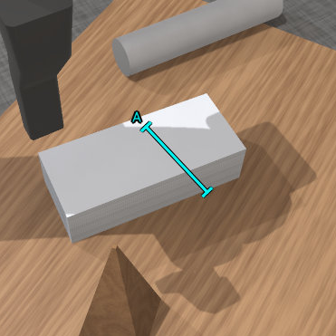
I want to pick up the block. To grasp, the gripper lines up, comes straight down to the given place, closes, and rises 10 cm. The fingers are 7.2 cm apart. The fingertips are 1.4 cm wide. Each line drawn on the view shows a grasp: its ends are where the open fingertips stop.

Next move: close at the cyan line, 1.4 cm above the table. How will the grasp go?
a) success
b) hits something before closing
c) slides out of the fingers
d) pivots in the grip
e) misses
a
